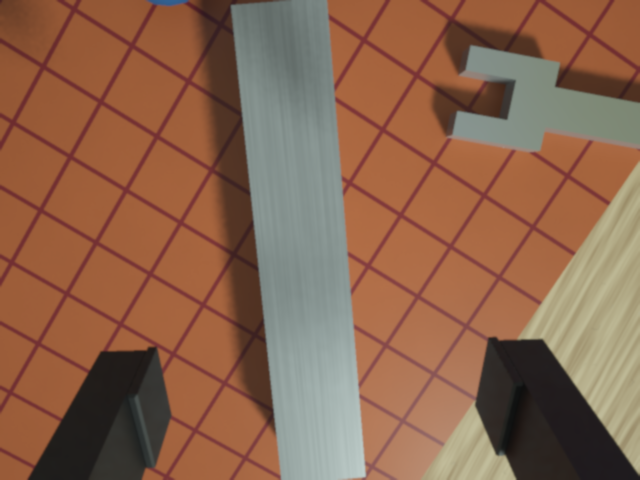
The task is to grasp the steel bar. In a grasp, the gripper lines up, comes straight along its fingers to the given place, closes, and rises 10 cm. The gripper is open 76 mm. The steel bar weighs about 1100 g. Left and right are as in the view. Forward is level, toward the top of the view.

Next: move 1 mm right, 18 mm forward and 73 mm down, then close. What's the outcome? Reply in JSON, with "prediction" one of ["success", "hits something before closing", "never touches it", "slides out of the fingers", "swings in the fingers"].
{"prediction": "success"}

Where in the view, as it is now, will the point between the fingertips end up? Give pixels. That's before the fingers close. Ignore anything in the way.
[319, 255]

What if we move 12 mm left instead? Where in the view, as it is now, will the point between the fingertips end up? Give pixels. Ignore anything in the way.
[272, 377]
